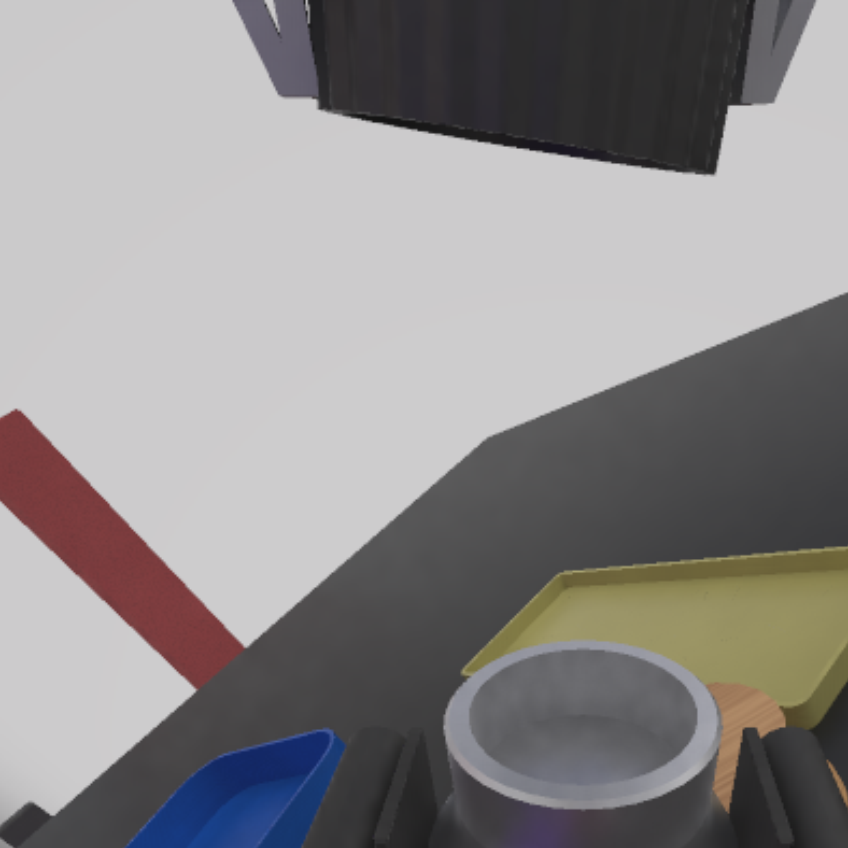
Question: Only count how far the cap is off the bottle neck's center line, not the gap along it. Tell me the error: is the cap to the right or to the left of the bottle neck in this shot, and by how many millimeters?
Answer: To the left, 6.0 millimeters

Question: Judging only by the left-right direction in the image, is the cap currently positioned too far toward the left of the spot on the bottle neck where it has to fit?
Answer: Yes

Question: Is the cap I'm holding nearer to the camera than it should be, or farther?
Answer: It's farther than it should be.

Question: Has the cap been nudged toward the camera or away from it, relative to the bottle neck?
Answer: Away from it

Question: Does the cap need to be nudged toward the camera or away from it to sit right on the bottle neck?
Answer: Toward it

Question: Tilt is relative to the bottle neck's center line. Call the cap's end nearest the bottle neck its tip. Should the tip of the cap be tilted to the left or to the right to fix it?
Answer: The tip should be tilted to the right.

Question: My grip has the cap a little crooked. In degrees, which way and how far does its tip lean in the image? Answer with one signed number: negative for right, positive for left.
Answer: 7°

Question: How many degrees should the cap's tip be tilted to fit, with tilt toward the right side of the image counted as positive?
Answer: 7°
